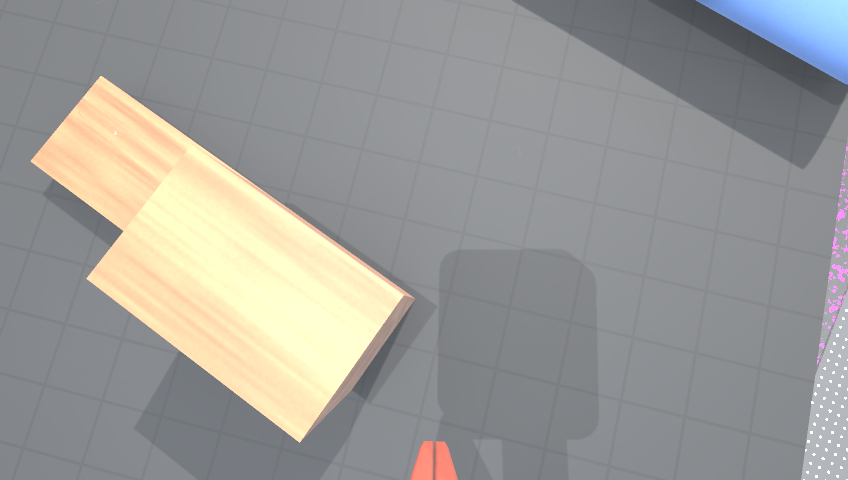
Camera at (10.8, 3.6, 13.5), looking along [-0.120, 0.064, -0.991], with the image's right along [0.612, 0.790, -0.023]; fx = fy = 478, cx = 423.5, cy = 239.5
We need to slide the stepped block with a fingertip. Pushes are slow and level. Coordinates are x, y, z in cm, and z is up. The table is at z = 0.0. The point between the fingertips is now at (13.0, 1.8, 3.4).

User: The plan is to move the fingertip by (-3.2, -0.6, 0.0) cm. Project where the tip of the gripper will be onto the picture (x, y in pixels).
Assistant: (318, 337)

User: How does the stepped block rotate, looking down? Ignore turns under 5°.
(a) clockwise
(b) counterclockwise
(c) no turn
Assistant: c
